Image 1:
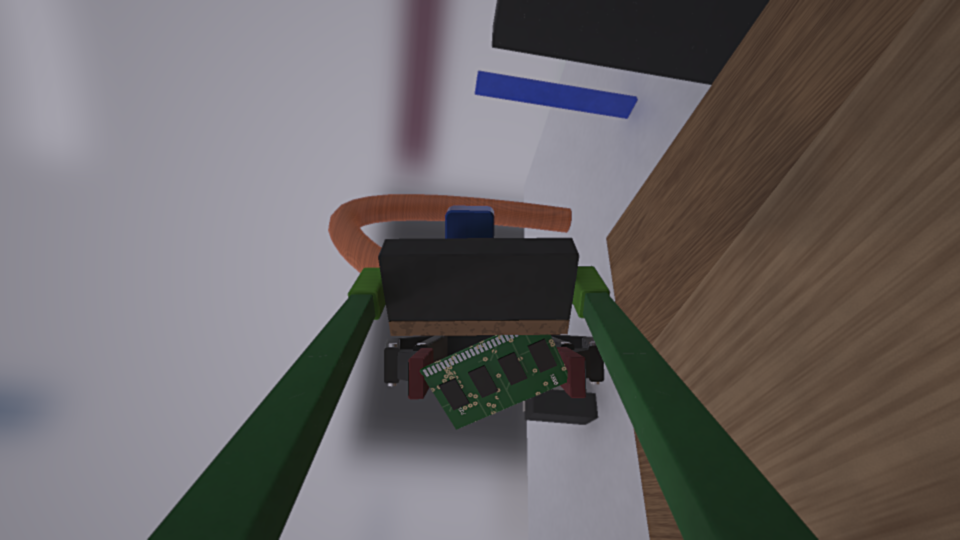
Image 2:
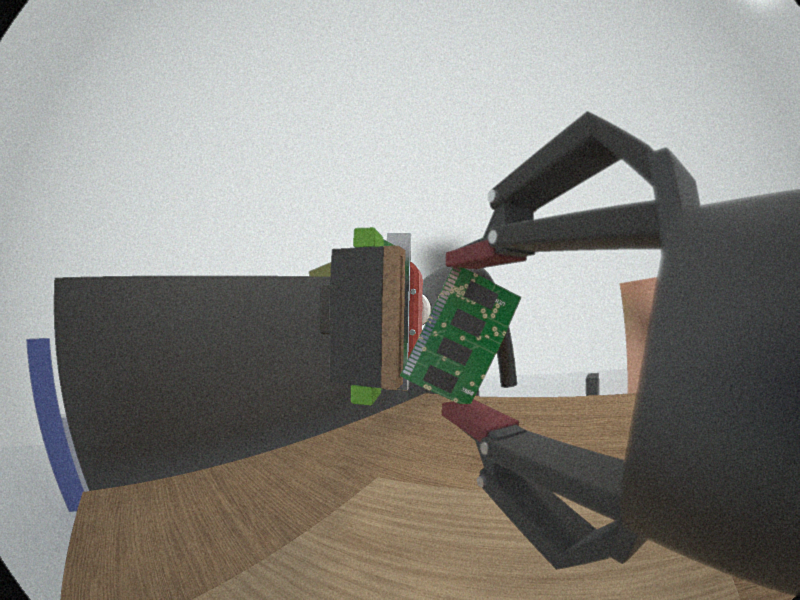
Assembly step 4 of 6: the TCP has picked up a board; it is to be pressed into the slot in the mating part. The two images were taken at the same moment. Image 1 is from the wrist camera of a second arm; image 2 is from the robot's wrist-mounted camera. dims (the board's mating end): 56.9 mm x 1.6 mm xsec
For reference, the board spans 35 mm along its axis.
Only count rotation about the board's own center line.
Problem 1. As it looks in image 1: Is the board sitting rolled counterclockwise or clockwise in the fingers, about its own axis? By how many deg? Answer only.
Counterclockwise, 4°
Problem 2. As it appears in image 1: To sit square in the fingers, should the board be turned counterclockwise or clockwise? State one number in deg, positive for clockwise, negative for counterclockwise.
4
